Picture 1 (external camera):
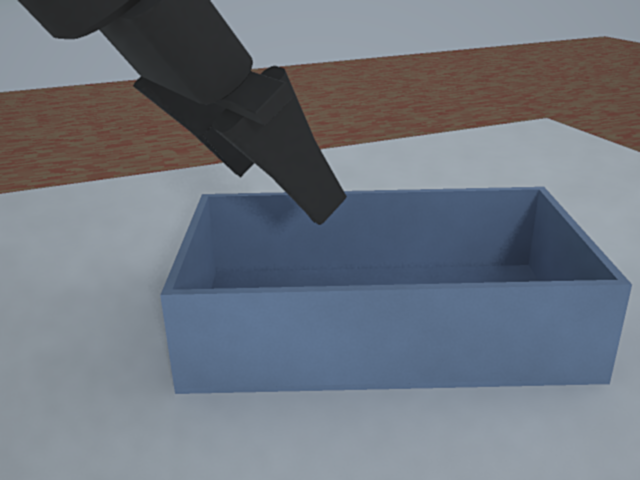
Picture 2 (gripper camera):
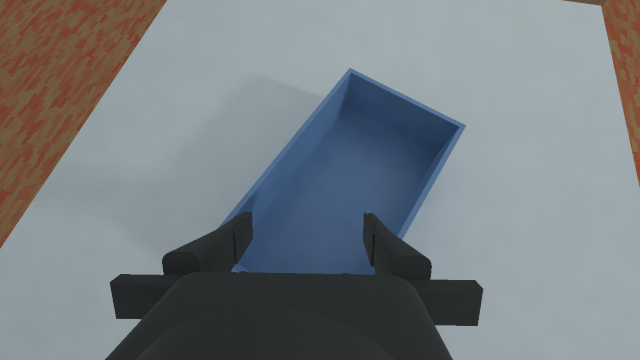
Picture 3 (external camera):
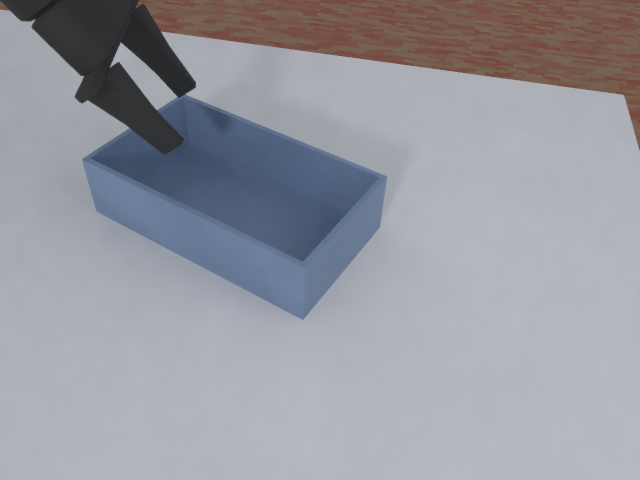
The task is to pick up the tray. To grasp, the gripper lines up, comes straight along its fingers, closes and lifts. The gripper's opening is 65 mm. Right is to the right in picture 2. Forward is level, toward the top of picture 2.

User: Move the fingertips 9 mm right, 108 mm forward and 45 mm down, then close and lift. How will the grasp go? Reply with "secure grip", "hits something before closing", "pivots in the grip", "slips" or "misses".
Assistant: secure grip

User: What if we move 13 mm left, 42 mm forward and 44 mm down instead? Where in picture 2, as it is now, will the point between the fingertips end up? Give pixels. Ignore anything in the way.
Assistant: (295, 185)

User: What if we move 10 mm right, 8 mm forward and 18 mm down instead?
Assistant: (325, 220)

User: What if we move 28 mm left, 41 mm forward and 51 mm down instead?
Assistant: (277, 189)

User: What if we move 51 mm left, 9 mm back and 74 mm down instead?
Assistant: (250, 256)

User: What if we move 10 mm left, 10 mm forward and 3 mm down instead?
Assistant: (291, 210)

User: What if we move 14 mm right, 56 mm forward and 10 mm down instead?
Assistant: (330, 149)

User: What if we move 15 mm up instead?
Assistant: (306, 219)

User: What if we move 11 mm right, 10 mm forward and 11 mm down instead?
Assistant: (326, 214)
